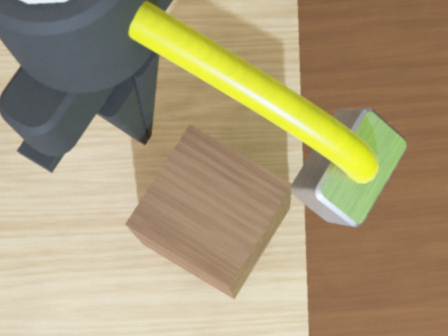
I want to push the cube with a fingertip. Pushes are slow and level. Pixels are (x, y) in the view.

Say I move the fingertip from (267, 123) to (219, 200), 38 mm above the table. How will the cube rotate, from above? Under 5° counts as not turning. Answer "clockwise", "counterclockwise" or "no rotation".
no rotation
